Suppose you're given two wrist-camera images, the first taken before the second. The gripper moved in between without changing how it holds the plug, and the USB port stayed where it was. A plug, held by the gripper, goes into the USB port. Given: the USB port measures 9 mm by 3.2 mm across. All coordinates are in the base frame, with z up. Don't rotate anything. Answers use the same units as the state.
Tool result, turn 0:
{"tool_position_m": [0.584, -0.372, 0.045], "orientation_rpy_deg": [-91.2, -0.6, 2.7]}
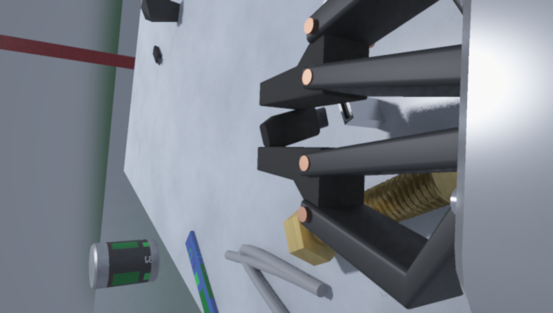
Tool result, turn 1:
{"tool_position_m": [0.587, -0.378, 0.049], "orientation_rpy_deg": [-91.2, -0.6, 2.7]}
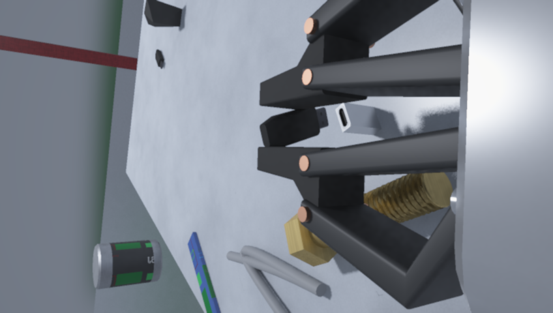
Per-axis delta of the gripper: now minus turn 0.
[0.003, -0.006, 0.004]
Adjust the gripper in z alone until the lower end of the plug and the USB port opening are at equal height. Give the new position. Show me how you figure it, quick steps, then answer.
Now at [0.587, -0.378, 0.049]
Move by [0.000, 0.000, -0.009]
x: 0.587 + 0.000 = 0.587
y: -0.378 + 0.000 = -0.378
z: 0.049 - 0.009 = 0.040
So: [0.587, -0.378, 0.040]
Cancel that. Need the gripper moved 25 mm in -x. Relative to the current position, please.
[-0.025, 0.000, 0.000]
